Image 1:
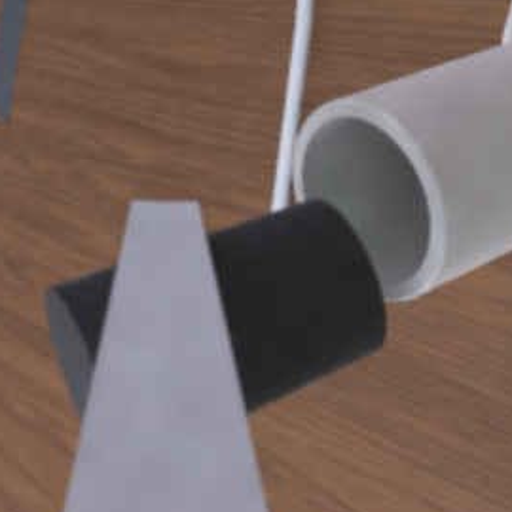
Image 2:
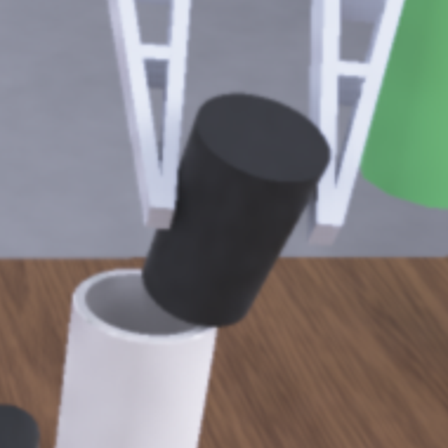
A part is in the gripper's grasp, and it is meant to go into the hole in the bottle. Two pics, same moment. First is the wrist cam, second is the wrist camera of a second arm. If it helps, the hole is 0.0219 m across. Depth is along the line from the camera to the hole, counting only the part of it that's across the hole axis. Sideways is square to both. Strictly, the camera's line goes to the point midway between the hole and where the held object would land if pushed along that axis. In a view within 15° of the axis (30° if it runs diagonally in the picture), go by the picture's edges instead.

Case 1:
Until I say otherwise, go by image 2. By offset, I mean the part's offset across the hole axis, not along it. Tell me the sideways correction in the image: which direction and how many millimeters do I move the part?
Left, 8 mm
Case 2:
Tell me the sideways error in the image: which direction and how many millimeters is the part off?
Right, 8 mm
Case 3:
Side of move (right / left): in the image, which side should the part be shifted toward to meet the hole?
Left
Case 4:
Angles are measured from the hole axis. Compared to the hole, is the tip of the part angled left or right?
Left.
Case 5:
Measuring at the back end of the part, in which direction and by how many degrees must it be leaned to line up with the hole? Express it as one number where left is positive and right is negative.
+11°
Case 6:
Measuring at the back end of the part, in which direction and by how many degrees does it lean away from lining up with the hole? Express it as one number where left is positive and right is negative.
-11°
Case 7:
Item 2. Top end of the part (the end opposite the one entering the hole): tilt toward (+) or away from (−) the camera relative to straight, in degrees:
12°
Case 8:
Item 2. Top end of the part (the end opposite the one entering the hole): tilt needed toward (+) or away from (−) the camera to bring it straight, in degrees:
-12°
